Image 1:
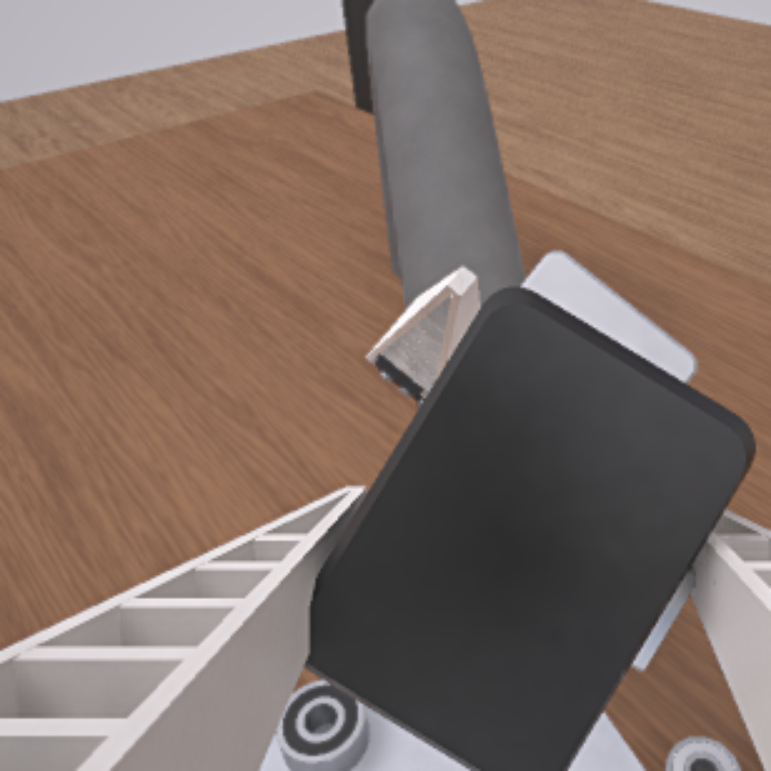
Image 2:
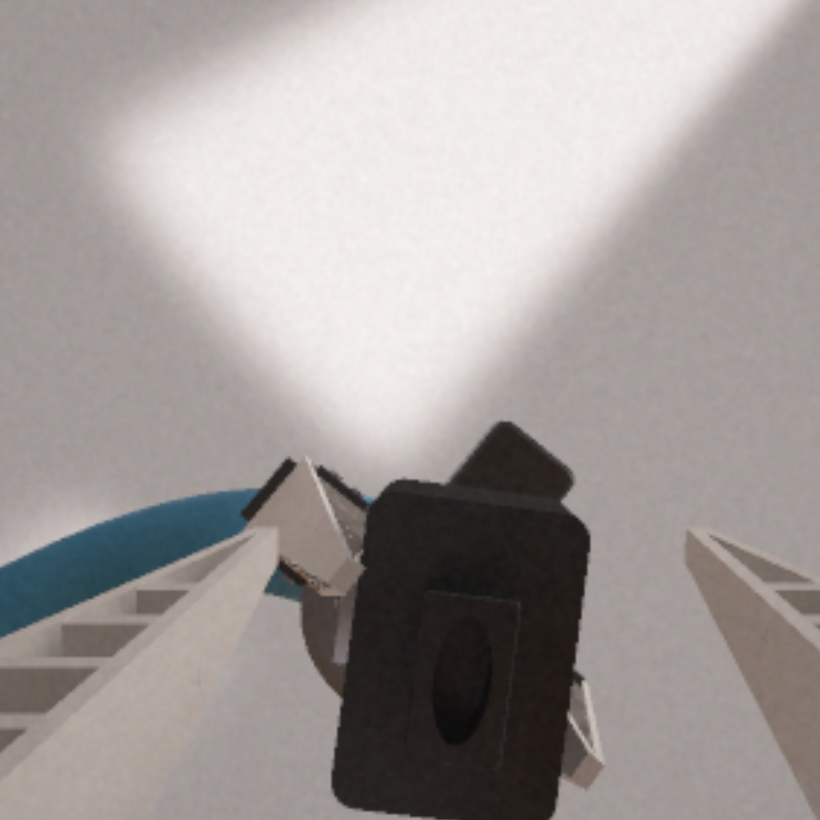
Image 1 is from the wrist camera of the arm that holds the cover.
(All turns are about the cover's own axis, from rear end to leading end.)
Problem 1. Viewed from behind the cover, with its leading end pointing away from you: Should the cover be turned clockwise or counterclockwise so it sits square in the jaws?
counterclockwise
